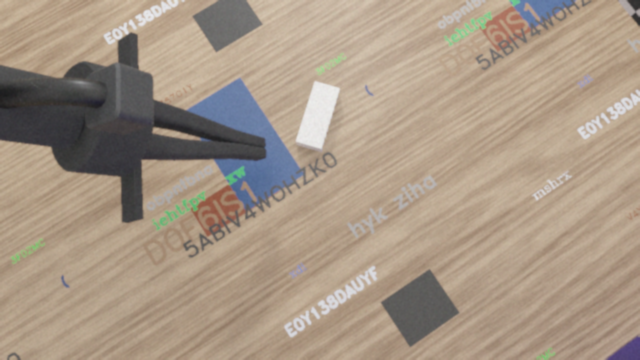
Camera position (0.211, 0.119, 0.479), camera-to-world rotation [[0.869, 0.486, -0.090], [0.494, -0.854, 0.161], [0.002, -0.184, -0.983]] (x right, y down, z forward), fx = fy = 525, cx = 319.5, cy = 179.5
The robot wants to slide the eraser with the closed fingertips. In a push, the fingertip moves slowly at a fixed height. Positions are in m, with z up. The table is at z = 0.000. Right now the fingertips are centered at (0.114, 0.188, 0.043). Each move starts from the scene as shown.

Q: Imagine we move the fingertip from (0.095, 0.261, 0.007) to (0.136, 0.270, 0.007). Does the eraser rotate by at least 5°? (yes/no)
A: yes

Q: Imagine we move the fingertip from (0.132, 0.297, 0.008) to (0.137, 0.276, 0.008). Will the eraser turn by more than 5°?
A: No.

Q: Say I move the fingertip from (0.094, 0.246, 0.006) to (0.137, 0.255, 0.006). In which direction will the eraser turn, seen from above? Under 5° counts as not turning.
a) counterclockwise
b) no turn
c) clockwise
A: c

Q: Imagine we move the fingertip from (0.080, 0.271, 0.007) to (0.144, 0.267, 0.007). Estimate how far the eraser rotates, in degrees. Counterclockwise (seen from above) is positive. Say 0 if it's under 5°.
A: -46

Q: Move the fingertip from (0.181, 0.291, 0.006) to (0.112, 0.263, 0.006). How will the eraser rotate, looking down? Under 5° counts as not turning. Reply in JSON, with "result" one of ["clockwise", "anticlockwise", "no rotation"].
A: {"result": "anticlockwise"}

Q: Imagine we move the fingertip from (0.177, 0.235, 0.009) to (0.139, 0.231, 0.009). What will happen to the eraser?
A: It slides, and turns clockwise by about 40° (seen from above).

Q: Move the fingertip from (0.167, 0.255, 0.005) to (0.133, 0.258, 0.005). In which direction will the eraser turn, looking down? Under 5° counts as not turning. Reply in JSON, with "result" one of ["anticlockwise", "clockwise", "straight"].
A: {"result": "anticlockwise"}

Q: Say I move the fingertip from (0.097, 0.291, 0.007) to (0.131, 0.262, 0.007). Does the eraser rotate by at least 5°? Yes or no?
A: Yes

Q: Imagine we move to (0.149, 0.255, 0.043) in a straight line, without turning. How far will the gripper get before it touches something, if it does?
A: All the way
